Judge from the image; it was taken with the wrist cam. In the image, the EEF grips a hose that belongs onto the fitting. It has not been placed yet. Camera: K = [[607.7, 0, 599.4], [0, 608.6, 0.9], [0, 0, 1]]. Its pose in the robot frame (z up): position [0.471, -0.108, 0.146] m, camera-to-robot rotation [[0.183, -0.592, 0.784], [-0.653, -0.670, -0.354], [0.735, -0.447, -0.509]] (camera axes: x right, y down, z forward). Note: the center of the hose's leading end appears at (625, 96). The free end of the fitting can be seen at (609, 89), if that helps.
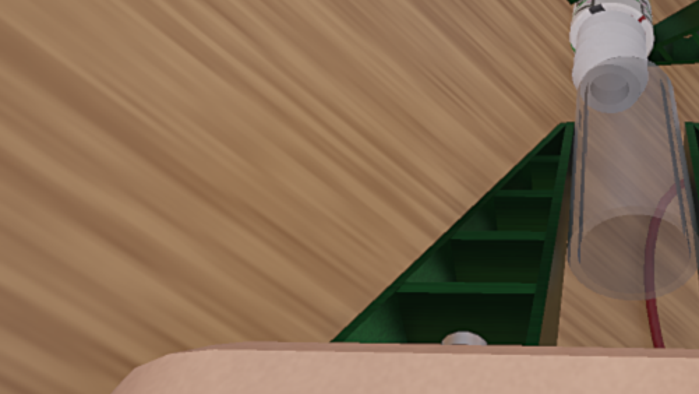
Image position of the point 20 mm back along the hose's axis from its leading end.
(628, 158)
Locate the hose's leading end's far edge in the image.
(624, 134)
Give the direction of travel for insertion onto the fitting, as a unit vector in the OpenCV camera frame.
[0.04, -0.49, 0.87]
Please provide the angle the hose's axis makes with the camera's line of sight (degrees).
36
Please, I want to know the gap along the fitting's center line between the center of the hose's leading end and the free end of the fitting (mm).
2.3
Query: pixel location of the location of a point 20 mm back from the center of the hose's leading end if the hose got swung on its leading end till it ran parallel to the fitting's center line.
(625, 162)
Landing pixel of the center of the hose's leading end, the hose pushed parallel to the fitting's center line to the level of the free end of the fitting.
(625, 90)
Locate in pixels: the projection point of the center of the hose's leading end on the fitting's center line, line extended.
(609, 95)
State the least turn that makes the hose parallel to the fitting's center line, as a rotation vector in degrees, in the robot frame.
[0, -3, 1]
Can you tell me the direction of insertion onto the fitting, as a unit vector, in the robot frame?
[0.98, 0.00, -0.20]
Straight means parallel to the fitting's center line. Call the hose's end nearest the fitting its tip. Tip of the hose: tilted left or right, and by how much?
Left by 2°
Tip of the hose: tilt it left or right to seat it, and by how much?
Right by 2°
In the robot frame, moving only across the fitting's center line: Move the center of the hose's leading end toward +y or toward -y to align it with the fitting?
+y
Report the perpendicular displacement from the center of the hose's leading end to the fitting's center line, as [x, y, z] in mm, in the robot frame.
[-0.5, 2.4, -2.5]
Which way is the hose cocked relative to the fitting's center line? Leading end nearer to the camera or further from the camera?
further
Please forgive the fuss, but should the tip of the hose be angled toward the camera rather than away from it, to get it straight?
Yes
